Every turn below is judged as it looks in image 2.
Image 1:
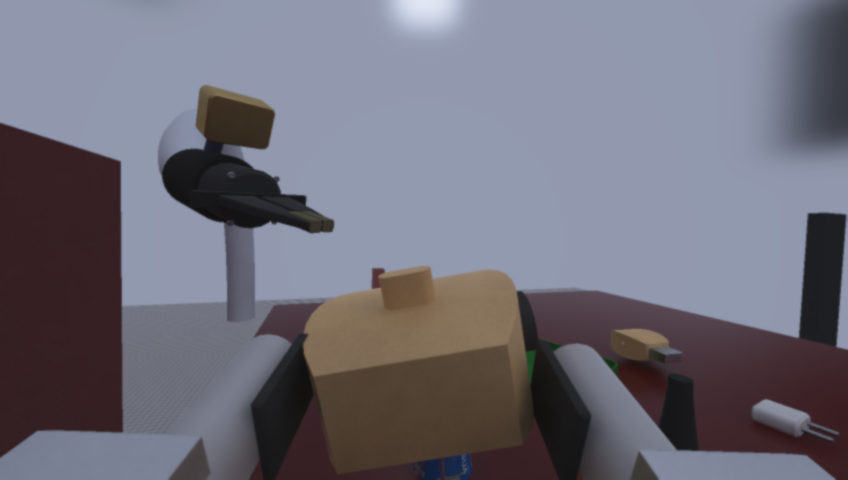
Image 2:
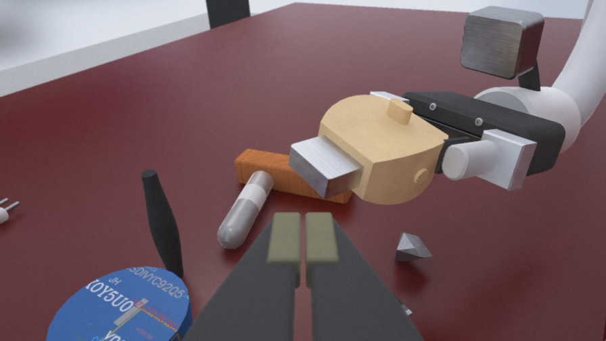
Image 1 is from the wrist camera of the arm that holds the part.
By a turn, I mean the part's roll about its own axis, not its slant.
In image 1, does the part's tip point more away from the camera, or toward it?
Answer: Away

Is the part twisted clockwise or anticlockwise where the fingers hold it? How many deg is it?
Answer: Clockwise, 12°

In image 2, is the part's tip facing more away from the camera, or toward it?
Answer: Toward
